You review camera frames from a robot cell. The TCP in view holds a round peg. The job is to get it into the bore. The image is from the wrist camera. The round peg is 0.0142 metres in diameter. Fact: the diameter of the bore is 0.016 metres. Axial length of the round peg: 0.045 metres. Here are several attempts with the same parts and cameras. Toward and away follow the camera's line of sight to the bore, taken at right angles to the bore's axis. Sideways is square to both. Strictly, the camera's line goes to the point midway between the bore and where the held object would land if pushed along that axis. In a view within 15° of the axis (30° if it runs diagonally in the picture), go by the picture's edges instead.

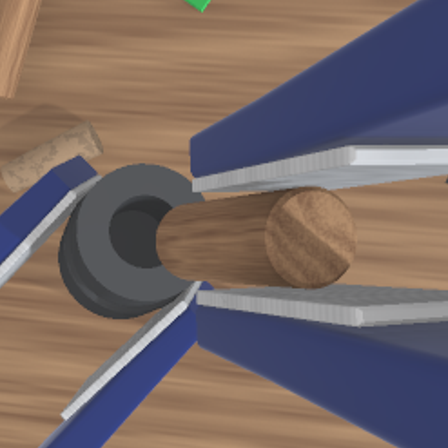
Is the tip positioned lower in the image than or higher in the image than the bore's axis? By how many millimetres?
lower, 5.8 mm
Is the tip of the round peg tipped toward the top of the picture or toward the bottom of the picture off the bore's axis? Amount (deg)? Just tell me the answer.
up, 7°
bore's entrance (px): (145, 231)
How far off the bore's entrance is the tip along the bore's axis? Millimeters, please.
Unclear when looking along the axis: roughly 24 to 44 mm. A side view would settle it.

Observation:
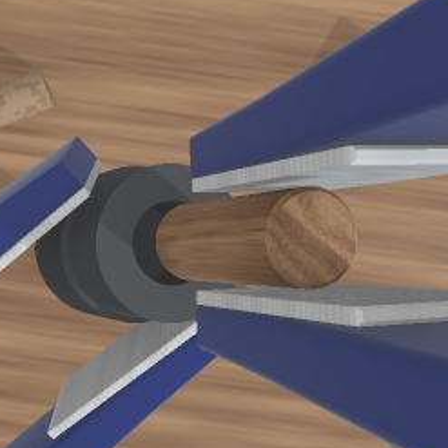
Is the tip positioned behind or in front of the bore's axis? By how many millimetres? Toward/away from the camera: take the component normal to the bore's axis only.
behind, 2.5 mm
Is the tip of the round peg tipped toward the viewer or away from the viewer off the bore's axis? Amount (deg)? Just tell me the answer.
0°
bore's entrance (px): (172, 243)
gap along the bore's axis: 2.5 mm

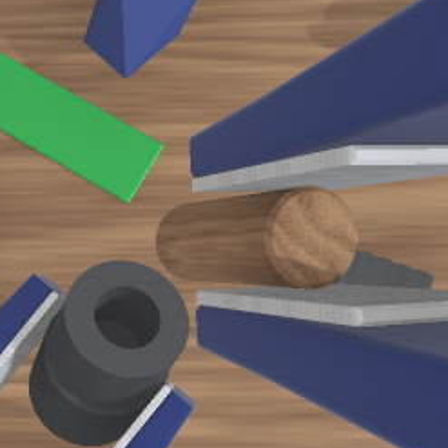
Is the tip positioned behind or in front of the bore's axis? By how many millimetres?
in front, 5.6 mm
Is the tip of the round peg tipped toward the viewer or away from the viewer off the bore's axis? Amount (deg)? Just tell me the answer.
away, 23°
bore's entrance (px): (127, 316)
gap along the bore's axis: 47.0 mm

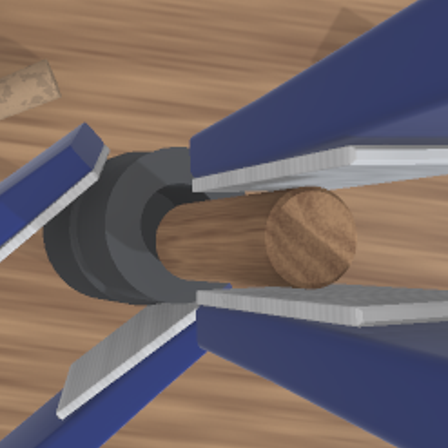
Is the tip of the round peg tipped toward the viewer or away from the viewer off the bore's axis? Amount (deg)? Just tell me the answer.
0°
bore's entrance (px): (180, 225)
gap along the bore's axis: 4.9 mm

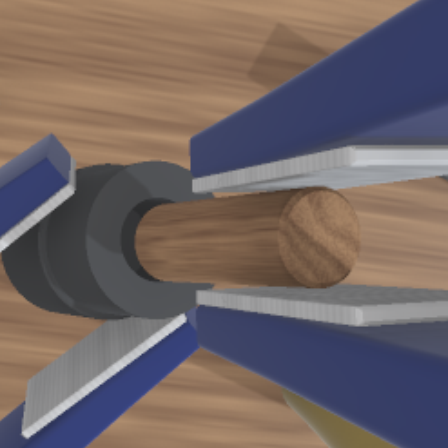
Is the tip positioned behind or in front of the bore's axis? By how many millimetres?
in front, 0.6 mm
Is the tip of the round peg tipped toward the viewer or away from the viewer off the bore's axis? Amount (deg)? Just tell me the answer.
0°
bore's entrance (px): (158, 239)
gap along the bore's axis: 4.6 mm

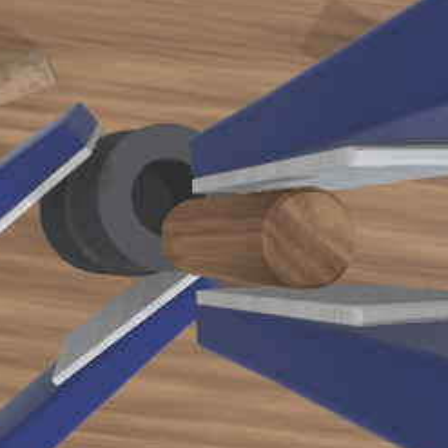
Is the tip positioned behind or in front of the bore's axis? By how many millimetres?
in front, 0.9 mm
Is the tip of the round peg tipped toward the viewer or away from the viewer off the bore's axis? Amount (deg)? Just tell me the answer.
away, 2°
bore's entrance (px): (169, 197)
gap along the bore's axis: 14.1 mm

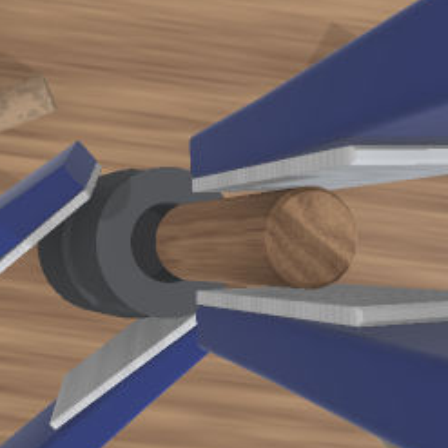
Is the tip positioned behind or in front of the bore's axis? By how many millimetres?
0.0 mm
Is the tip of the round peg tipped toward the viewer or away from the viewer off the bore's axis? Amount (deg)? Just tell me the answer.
0°
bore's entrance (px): (169, 242)
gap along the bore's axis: 11.1 mm

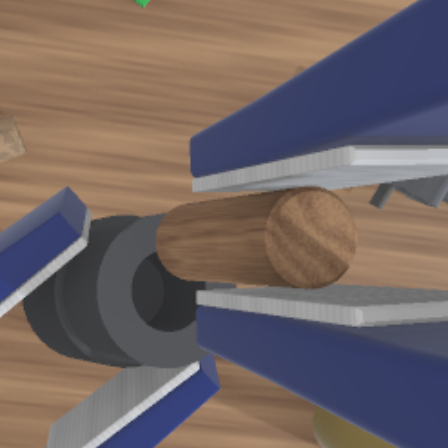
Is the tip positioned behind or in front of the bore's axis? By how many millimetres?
behind, 0.8 mm
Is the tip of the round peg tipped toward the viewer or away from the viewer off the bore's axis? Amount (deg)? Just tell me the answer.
away, 5°
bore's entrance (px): (169, 290)
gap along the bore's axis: 8.9 mm
